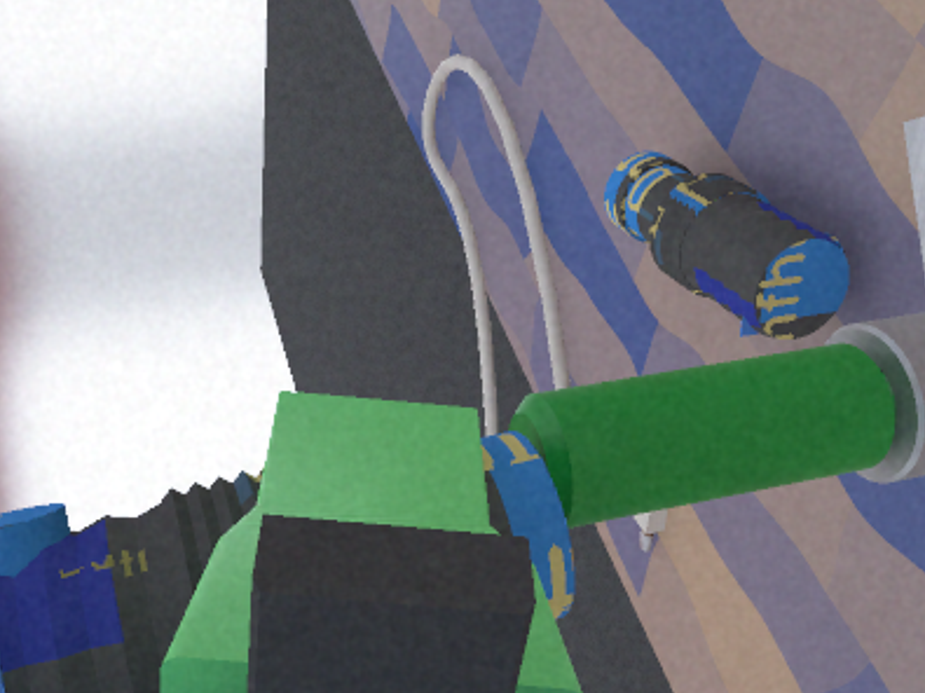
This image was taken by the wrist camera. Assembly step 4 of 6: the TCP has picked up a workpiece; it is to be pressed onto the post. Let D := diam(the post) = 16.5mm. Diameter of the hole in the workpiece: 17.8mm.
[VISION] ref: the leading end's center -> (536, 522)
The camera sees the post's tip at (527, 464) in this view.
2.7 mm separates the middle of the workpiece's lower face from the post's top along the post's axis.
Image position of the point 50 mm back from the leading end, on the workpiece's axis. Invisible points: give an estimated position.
(86, 639)

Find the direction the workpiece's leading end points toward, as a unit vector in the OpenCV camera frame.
[0.96, -0.20, 0.21]

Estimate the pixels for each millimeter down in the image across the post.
8.5

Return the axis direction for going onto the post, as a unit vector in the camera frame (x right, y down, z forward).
[0.96, -0.13, 0.25]

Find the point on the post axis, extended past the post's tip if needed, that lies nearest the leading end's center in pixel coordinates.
(506, 468)

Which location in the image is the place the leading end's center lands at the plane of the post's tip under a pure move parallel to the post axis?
(558, 517)

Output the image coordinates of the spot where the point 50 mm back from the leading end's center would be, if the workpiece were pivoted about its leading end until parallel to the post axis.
(79, 611)

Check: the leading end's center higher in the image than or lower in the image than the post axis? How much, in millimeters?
lower, 6.7 mm

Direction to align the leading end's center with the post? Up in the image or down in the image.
up

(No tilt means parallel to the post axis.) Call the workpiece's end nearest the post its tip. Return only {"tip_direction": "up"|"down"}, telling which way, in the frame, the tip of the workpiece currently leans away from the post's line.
{"tip_direction": "up"}

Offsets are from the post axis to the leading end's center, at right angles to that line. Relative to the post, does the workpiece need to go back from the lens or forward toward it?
Back from the lens, 6.2 mm.

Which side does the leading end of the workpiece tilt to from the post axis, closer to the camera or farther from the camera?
closer

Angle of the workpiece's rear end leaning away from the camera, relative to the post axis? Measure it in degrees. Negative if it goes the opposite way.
3
